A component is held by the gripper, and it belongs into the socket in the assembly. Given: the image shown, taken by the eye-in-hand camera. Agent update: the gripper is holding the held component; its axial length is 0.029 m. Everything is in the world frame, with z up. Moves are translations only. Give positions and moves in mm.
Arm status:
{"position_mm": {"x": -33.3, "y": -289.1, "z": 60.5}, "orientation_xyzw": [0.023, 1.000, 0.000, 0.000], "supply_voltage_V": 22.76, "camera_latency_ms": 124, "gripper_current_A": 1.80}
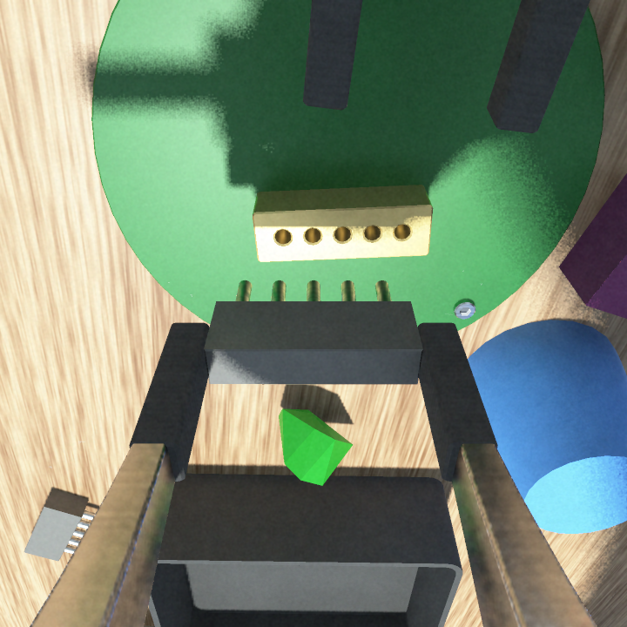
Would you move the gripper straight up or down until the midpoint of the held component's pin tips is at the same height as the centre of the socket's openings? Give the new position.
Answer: {"x": -33.3, "y": -289.1, "z": 37.7}
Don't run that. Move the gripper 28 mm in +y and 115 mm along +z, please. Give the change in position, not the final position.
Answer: {"x": 0.0, "y": 28.0, "z": 115.0}
